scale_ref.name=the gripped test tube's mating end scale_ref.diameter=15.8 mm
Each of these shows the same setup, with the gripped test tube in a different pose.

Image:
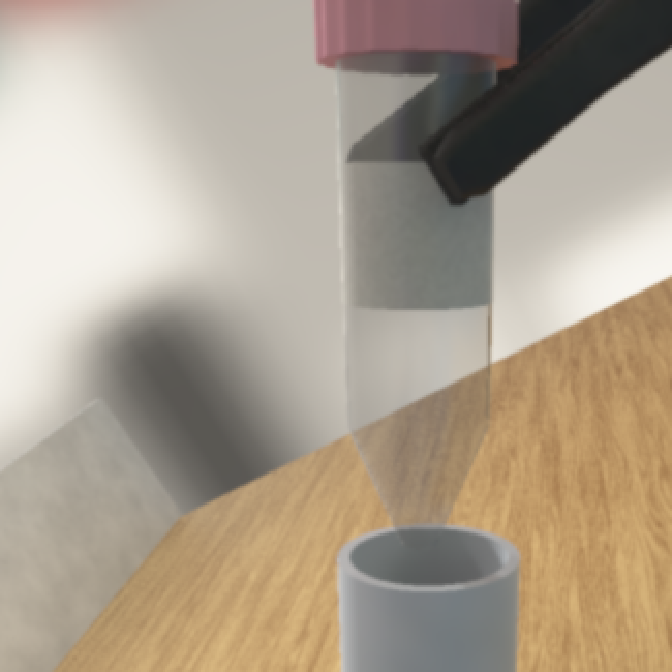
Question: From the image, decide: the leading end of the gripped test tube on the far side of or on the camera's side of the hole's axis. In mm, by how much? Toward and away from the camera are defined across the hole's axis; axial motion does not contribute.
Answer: 0.5 mm to the camera's side

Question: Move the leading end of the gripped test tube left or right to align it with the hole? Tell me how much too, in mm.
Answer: 1.1 mm right

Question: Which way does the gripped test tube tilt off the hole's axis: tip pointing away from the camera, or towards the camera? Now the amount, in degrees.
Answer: 0°
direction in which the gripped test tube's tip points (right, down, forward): [0.00, 0.95, 0.31]

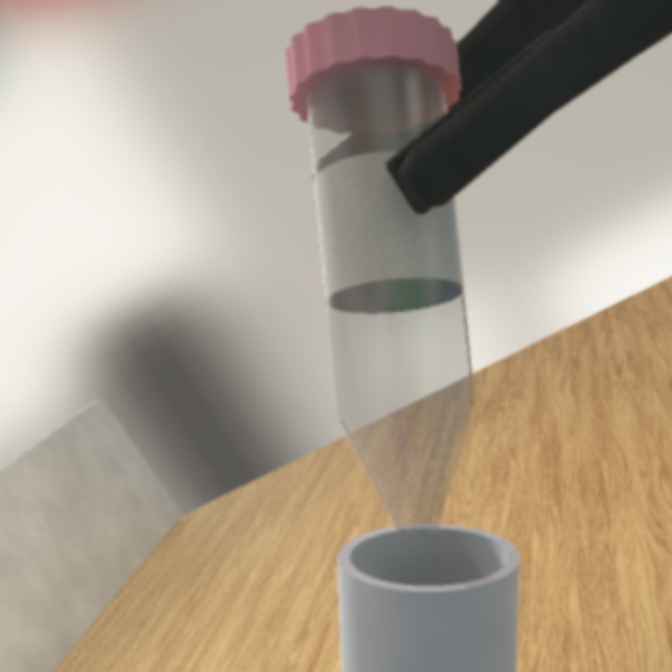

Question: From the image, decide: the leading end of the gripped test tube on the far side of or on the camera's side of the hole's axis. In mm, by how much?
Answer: 1.4 mm to the camera's side

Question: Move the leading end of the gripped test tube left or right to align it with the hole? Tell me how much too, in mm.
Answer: 1.1 mm right

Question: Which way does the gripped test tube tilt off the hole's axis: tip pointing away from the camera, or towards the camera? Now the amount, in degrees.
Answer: 20° towards
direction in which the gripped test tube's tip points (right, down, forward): [0.10, 0.99, -0.03]

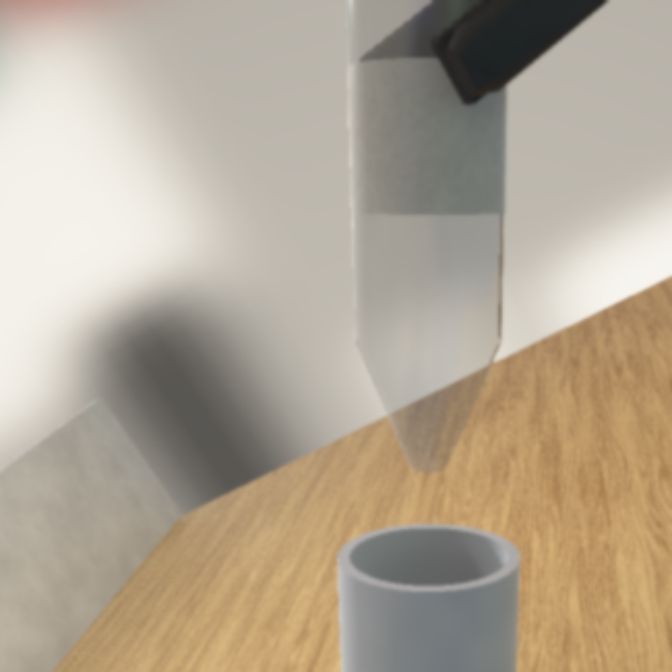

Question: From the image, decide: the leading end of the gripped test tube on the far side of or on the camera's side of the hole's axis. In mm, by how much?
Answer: 0.0 mm

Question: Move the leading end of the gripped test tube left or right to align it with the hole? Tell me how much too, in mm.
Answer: 0.0 mm

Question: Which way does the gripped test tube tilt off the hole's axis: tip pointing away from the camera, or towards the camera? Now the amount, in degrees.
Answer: 0°
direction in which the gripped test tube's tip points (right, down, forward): [0.00, 0.95, 0.31]

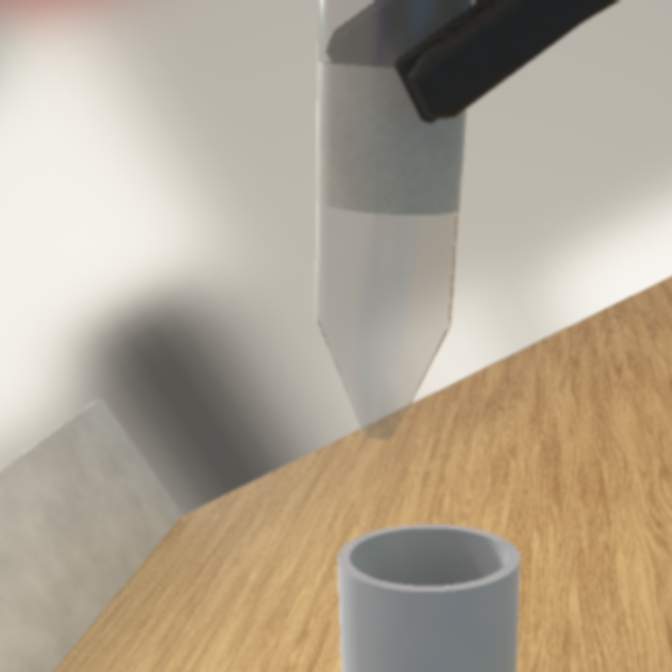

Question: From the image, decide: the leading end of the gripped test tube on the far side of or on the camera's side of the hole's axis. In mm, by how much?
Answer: 10.9 mm to the far side

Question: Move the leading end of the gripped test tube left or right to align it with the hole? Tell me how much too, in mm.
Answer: 5.8 mm right

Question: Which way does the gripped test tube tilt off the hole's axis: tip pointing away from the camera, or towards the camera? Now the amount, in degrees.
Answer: 8° away
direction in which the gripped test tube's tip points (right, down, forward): [-0.07, 0.90, 0.43]

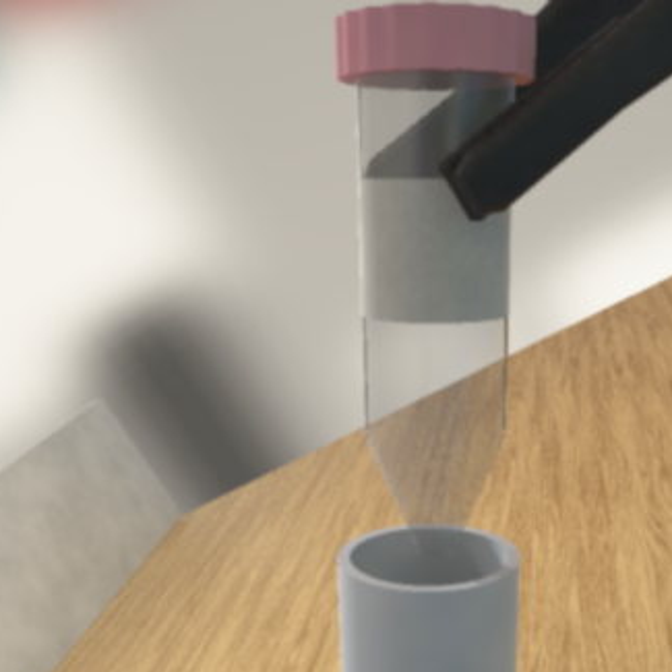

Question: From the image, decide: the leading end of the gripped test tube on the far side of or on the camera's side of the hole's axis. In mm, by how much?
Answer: 0.6 mm to the far side

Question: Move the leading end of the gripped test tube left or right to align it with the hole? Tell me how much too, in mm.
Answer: 0.8 mm left

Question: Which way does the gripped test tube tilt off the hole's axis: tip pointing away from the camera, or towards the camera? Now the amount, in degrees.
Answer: 0°
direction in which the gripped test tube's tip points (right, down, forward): [0.00, 0.95, 0.31]

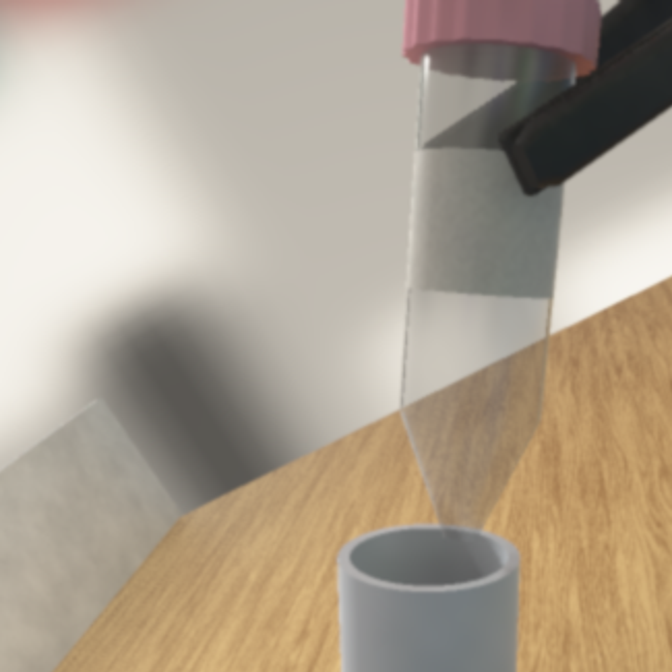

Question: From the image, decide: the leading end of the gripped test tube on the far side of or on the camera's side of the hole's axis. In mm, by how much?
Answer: 0.2 mm to the camera's side

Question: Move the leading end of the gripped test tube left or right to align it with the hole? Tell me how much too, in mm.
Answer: 3.6 mm left

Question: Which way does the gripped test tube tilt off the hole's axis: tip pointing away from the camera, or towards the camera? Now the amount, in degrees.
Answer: 4° towards
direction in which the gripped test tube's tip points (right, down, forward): [-0.07, 0.97, 0.24]

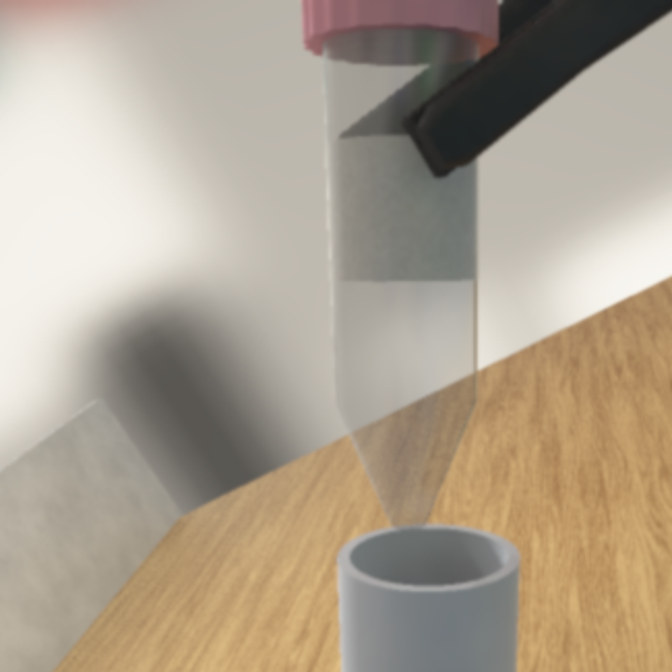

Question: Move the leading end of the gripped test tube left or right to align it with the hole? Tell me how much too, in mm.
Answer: 2.4 mm right

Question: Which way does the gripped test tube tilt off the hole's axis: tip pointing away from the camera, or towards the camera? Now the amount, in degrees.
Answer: 4° towards
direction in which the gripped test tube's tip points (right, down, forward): [0.01, 0.97, 0.24]

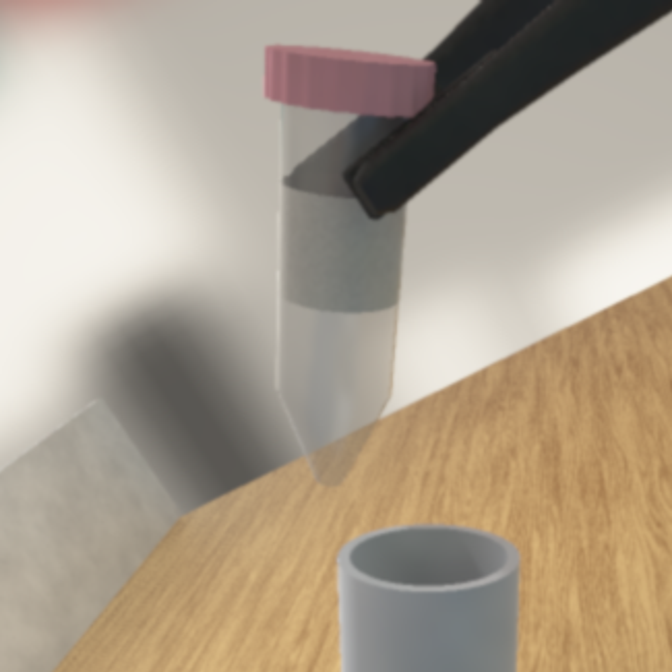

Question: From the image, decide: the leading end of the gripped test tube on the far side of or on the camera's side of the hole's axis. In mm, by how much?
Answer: 28.6 mm to the far side

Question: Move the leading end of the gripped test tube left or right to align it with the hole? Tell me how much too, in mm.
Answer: 12.5 mm right

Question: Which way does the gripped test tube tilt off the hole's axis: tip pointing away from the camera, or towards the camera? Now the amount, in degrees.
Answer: 10° away
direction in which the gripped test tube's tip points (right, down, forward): [-0.10, 0.88, 0.47]
